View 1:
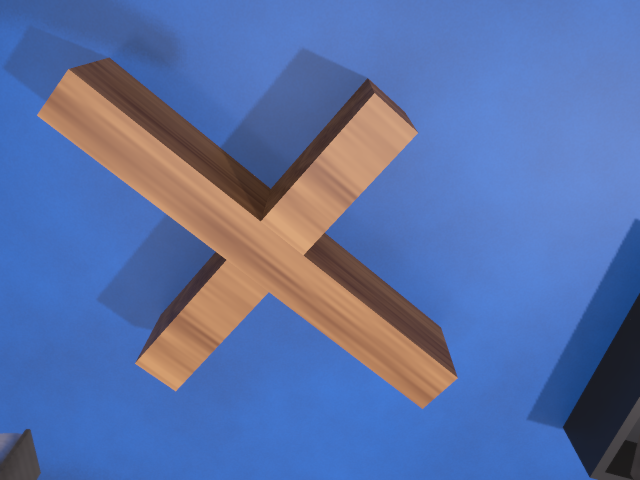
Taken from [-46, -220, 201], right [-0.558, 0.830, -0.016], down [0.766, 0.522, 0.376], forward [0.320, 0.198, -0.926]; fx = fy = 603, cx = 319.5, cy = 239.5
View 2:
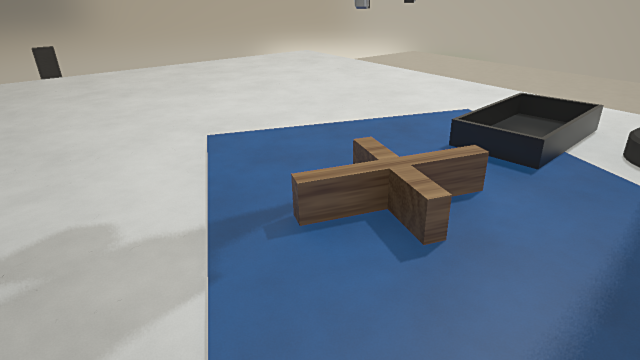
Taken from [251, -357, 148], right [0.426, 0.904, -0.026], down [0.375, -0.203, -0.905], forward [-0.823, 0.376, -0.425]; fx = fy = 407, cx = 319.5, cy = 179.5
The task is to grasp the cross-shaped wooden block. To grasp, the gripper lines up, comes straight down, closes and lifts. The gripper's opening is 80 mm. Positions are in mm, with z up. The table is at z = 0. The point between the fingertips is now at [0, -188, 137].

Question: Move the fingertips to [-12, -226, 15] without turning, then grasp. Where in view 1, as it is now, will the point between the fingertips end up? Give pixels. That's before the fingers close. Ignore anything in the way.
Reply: [250, 85]

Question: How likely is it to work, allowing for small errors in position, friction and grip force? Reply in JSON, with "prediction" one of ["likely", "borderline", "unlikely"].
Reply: {"prediction": "unlikely"}

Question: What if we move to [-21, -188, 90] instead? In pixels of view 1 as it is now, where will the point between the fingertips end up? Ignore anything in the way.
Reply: [394, 210]

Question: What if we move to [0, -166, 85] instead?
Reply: [414, 332]

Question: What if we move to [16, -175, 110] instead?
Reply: [343, 434]

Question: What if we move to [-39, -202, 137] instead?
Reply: [432, 153]

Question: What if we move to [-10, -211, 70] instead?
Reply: [272, 163]

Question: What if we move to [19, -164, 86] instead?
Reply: [371, 396]

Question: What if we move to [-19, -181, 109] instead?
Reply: [433, 279]
